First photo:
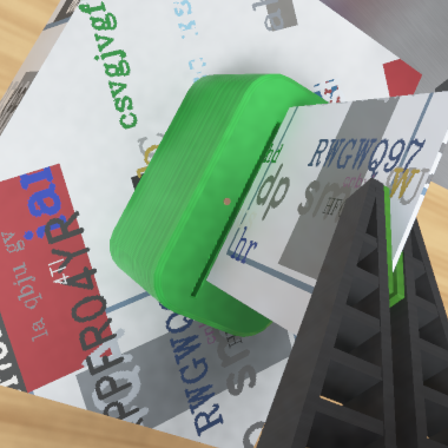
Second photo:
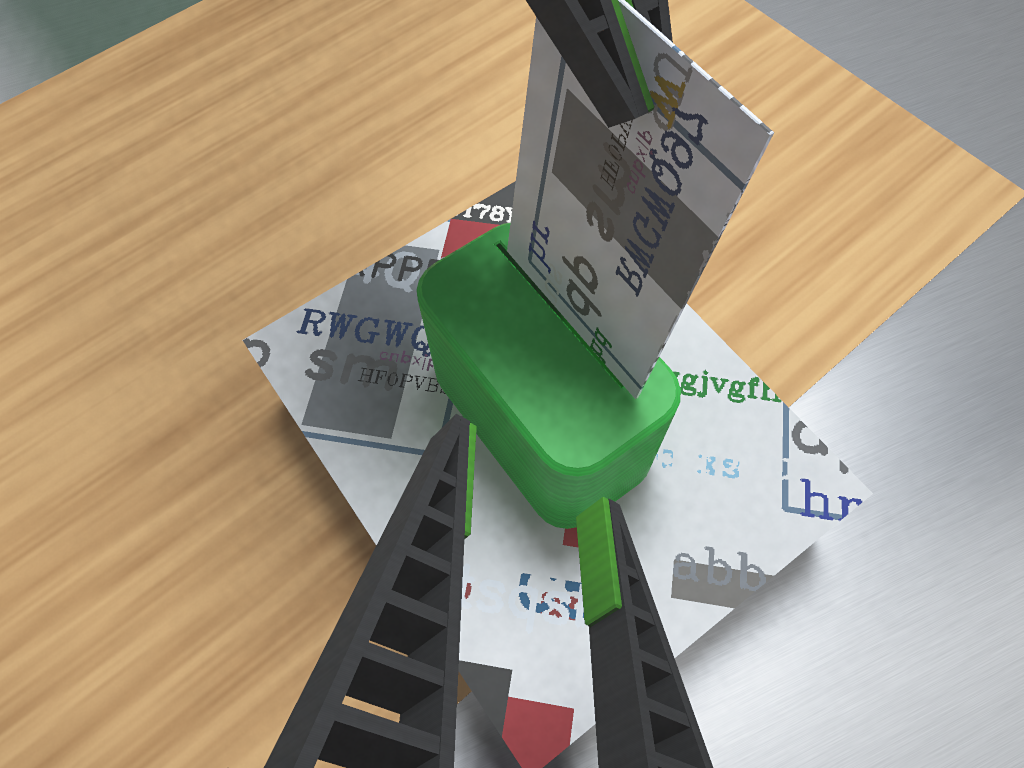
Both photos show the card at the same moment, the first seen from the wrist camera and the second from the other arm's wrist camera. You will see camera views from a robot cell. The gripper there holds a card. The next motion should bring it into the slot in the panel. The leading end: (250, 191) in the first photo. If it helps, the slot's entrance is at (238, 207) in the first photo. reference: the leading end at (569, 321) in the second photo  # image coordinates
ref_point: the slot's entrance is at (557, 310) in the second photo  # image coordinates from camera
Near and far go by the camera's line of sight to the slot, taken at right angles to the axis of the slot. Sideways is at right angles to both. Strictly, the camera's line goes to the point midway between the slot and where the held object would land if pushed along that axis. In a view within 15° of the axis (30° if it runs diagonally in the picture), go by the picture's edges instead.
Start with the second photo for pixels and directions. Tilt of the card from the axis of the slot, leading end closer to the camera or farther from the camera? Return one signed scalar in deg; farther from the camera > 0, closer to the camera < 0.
-2.9
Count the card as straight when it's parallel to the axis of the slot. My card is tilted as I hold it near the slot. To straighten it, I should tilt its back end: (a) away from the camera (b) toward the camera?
b
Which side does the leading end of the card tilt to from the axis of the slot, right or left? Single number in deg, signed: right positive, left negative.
-5.3
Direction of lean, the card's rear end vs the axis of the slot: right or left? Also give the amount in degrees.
Right, 5.3 degrees
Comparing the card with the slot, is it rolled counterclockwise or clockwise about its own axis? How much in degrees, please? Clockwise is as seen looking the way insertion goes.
0.0 degrees
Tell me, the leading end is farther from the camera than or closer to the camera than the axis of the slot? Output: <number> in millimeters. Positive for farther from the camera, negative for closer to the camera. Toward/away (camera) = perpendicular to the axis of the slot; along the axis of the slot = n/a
-4.2
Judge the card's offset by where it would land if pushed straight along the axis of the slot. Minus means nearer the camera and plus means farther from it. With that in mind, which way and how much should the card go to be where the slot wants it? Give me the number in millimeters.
+4.2 mm
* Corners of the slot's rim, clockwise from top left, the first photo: (276, 124), (280, 126), (197, 294), (193, 292)
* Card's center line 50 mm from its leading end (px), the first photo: (325, 205)
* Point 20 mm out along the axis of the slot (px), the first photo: (268, 218)
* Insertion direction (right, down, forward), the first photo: [-0.54, -0.04, 0.84]
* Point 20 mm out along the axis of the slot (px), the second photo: (561, 267)
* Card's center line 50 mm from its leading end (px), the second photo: (607, 186)
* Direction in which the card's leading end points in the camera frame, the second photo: [-0.08, 0.47, 0.88]
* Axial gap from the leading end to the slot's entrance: 2.1 mm
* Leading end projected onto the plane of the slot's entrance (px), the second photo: (569, 325)
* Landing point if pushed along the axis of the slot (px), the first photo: (247, 190)
